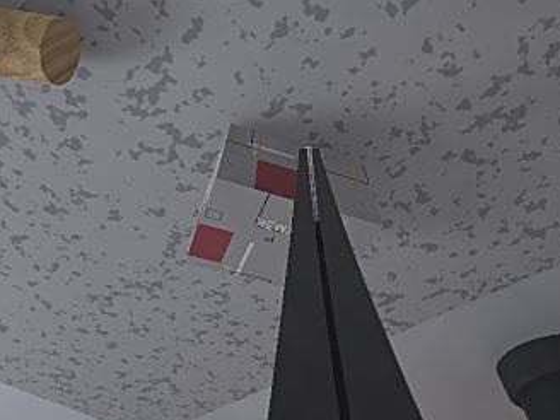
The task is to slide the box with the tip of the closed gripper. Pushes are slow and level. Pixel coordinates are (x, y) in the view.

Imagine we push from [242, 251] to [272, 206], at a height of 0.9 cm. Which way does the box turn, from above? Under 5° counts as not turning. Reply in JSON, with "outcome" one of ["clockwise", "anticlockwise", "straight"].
{"outcome": "straight"}

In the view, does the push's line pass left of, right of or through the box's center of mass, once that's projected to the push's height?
Through it

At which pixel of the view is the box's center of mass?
[280, 211]
